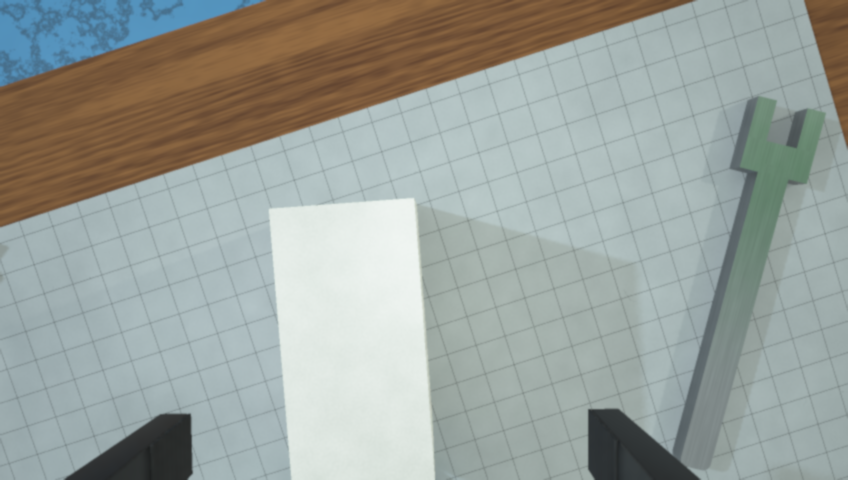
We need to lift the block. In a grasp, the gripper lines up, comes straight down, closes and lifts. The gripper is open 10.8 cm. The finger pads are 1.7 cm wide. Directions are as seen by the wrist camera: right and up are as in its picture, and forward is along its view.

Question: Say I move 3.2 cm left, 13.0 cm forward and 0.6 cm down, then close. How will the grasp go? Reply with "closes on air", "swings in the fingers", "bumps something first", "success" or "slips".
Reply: success
